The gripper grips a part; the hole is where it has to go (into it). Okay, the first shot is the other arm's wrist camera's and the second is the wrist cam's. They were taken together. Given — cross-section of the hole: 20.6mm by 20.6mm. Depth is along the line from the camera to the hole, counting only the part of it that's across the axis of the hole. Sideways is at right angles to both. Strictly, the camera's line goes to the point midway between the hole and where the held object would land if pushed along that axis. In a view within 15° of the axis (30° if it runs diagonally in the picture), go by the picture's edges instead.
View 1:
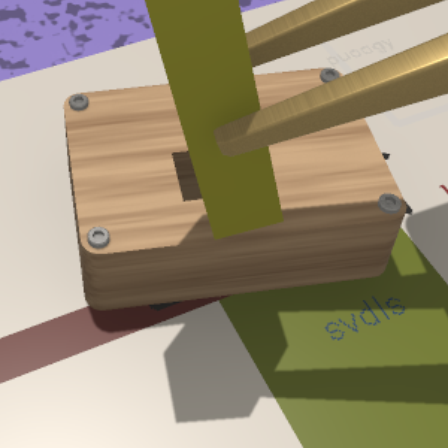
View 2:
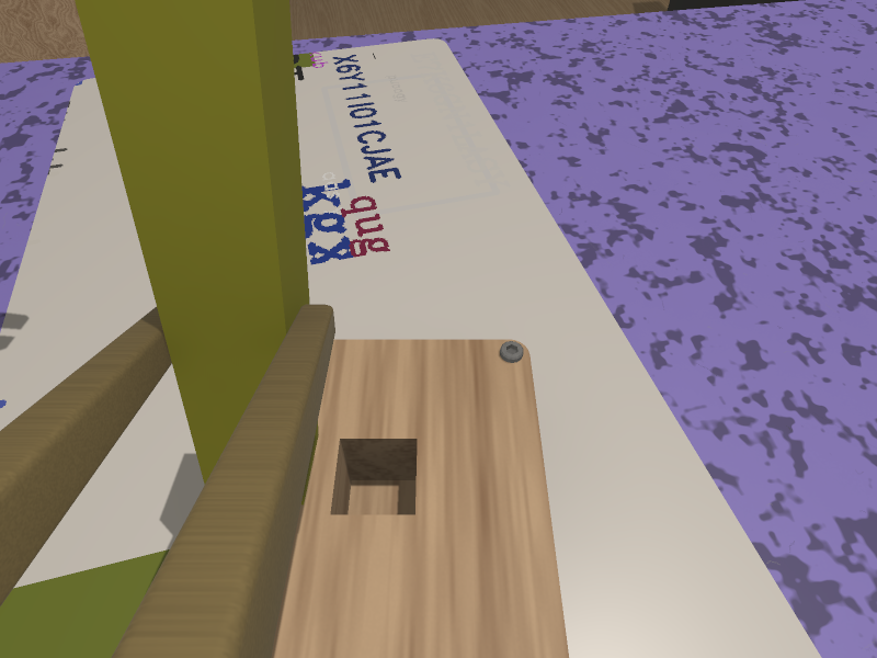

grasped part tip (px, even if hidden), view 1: [241, 207]
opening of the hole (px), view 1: [208, 172]
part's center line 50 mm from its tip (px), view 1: [210, 83]
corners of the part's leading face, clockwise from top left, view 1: [205, 193], [262, 177], [279, 222], [218, 238]
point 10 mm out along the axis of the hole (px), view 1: [210, 152]
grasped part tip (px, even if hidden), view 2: [268, 468]
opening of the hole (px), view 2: [375, 474]
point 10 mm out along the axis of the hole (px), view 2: [372, 456]
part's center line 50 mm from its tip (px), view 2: [240, 289]
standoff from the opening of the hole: 1.2 cm
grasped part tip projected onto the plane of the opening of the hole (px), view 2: [279, 489]
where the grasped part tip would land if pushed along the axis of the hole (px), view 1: [237, 231]

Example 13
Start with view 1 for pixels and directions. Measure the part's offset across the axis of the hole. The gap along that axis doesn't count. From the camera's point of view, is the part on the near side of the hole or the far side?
The near side.

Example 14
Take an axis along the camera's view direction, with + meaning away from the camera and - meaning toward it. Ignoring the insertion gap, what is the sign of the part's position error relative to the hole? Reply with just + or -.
-

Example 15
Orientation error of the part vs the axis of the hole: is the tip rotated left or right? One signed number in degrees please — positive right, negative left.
14

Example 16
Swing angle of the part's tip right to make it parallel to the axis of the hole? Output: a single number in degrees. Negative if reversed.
-14

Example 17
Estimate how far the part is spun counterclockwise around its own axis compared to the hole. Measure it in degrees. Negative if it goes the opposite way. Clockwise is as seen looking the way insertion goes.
0
